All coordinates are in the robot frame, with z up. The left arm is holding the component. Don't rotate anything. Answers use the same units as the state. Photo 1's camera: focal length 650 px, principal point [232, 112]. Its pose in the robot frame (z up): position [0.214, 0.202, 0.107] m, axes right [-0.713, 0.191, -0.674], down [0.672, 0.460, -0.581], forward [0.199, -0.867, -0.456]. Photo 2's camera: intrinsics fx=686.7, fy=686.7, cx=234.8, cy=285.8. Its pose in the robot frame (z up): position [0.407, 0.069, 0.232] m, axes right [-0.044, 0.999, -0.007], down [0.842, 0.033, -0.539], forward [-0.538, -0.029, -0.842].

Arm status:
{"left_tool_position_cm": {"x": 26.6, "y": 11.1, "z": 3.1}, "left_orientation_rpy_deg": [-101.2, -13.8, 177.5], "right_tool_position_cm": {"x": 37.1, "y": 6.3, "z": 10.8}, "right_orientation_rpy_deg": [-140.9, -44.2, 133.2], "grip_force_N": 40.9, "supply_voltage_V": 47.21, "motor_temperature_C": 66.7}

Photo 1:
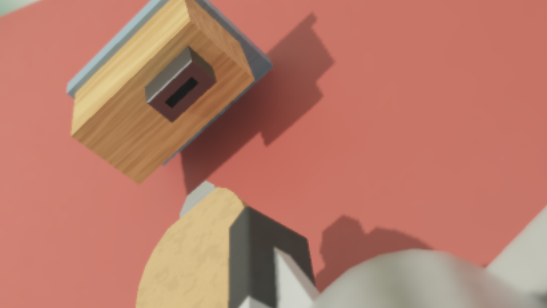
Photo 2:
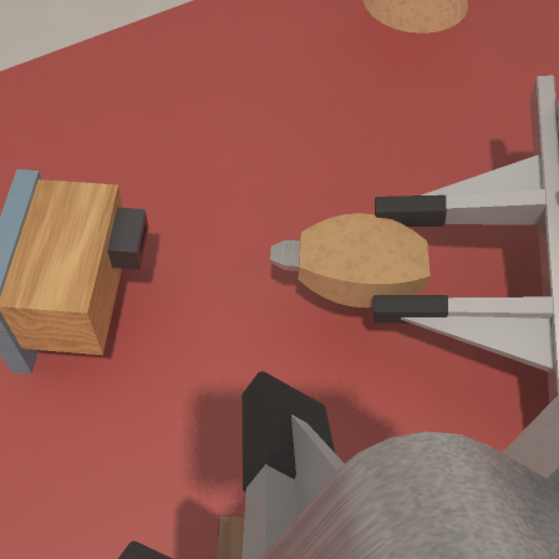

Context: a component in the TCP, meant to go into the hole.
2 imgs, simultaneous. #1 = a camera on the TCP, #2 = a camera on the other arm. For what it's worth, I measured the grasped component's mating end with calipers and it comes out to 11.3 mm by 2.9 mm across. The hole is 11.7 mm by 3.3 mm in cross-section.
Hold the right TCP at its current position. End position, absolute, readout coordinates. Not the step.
{"x": 37.1, "y": 6.3, "z": 10.8}
